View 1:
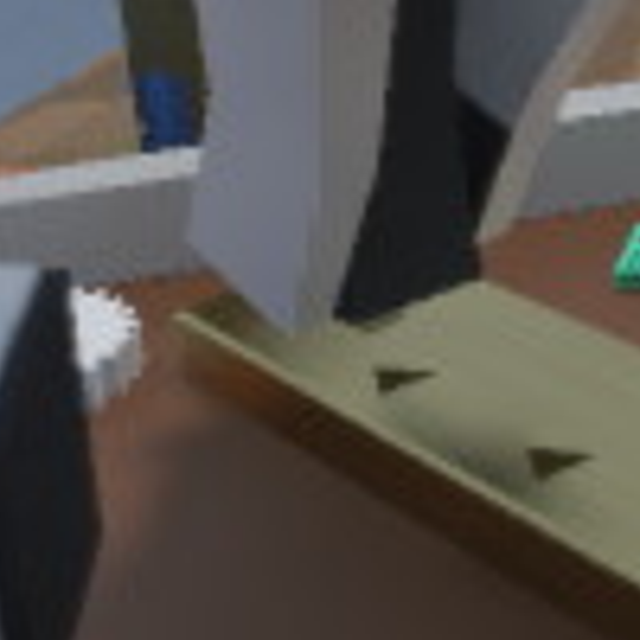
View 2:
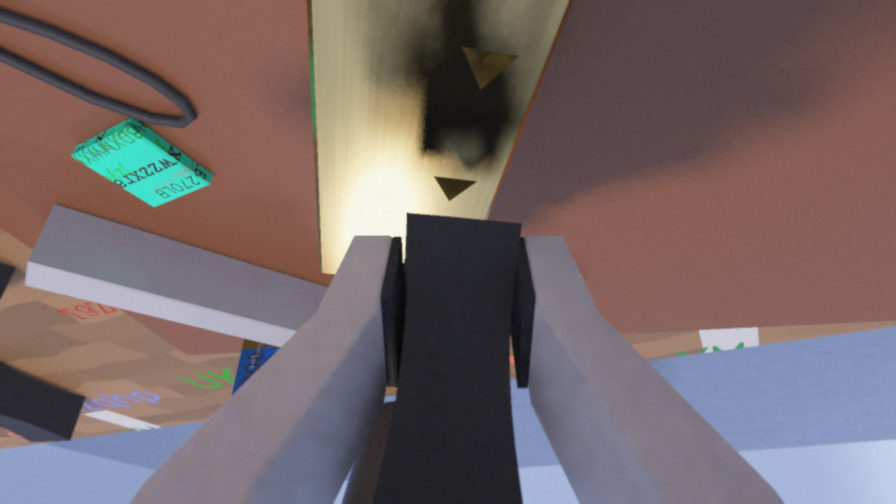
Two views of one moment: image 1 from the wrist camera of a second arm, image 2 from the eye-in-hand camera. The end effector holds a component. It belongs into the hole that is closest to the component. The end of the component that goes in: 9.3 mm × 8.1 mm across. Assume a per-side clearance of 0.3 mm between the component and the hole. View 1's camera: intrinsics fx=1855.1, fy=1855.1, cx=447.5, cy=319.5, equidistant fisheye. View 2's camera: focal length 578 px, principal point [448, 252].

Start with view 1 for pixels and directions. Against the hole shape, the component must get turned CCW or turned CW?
CW
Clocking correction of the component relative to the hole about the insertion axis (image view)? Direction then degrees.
CW 5 deg
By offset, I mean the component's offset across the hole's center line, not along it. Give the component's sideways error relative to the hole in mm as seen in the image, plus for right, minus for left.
-3.3 mm
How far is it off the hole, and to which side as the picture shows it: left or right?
3.3 mm to the left
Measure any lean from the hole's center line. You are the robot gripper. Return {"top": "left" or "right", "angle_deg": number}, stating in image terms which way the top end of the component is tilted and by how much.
{"top": "right", "angle_deg": 3}
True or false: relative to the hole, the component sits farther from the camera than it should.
True
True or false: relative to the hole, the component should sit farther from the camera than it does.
False
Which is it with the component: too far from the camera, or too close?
Too far from the camera, 1.2 mm.
